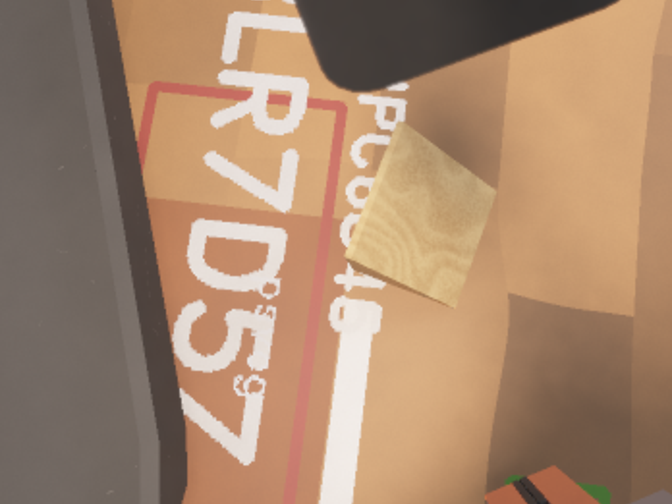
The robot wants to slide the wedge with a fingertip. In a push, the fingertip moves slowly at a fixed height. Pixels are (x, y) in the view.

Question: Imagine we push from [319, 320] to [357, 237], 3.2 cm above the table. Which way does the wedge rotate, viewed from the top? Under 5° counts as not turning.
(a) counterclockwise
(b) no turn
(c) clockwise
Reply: c
